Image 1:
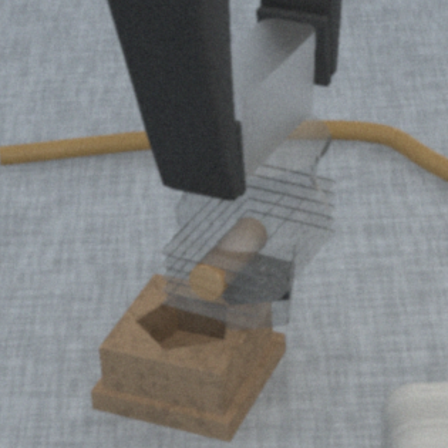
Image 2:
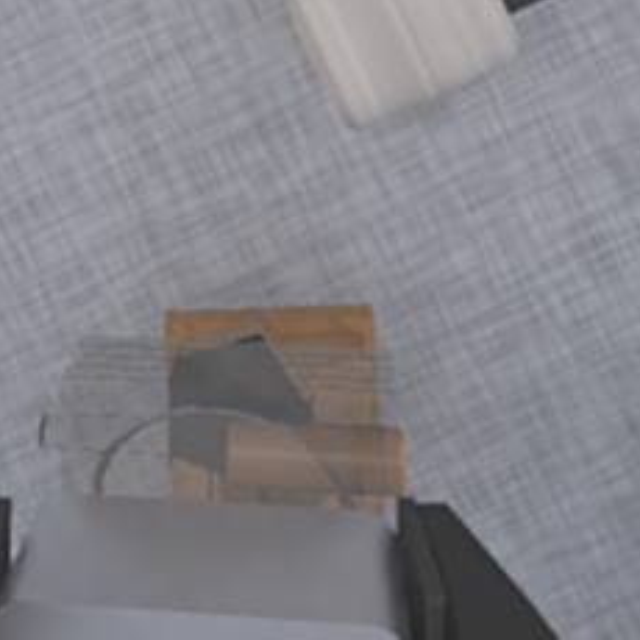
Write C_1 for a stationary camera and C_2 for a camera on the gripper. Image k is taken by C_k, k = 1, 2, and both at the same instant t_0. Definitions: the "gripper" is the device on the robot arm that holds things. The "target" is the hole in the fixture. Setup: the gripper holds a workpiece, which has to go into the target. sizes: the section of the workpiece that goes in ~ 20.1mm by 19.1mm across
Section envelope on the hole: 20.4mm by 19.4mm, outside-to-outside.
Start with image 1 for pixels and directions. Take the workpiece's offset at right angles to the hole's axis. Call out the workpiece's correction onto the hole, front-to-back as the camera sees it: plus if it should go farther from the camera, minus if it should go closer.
+1.2 mm
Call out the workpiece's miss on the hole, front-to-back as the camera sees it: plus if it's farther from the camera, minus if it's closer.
-1.2 mm
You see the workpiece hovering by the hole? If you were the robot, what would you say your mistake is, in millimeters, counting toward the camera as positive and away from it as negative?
+1.2 mm
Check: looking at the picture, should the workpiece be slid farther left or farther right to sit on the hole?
Farther left
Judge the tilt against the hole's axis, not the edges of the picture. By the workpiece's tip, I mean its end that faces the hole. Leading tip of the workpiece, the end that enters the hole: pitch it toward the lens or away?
Away
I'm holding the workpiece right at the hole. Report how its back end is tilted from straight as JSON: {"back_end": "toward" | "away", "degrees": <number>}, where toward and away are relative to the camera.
{"back_end": "away", "degrees": 3}
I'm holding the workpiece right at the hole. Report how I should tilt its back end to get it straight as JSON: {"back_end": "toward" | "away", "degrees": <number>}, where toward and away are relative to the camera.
{"back_end": "toward", "degrees": 3}
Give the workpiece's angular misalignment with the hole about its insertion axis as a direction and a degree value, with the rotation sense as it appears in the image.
clockwise 3 deg
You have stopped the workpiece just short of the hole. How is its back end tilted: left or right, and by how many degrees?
Right, 3°
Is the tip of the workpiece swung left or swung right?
It's swung left.
